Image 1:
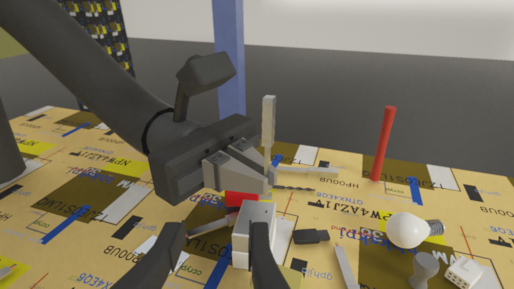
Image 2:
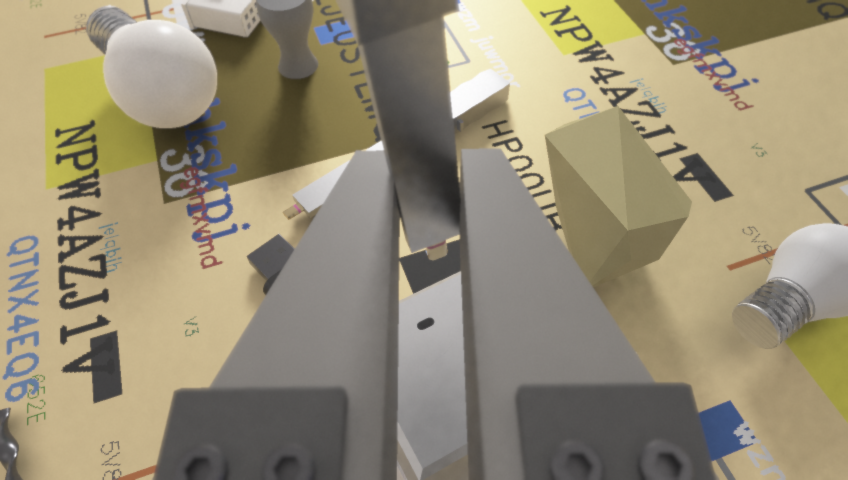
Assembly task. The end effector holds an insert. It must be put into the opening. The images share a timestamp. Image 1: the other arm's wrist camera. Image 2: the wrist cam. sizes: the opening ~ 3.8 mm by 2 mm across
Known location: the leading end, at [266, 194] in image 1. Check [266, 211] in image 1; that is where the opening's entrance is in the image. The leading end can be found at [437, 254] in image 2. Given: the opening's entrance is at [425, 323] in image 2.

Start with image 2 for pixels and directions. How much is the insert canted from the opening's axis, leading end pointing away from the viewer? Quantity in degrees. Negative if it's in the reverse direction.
3
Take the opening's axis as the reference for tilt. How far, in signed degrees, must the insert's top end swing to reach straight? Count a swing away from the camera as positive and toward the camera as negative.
+3°
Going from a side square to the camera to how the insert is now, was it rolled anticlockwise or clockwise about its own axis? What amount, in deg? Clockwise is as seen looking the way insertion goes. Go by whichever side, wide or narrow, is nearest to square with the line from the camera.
Anticlockwise, 14°
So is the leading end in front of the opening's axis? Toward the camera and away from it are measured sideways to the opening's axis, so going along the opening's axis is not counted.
No
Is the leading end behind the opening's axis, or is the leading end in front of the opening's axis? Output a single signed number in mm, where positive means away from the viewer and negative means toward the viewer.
1.5
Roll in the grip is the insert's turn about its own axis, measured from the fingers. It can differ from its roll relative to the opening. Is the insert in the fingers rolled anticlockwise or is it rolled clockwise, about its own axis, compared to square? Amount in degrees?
Anticlockwise, 21°
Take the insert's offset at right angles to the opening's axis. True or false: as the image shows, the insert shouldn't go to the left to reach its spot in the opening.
False
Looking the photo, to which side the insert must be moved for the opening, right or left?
Left
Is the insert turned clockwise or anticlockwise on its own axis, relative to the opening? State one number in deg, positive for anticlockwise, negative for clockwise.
-8
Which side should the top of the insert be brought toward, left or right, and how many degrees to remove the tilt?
Right, 5°
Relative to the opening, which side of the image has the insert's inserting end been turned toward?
Right
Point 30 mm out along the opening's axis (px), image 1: [266, 187]
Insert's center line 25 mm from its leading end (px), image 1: [267, 171]
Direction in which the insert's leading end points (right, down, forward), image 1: [-0.02, 0.92, 0.39]
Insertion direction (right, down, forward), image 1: [0.00, 0.87, 0.49]
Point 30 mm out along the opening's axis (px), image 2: [423, 238]
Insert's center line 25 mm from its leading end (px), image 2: [422, 162]
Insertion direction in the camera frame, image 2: [0.02, 0.58, 0.82]
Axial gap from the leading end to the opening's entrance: 23.0 mm
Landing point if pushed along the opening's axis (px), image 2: [437, 316]
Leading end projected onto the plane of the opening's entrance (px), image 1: [265, 213]
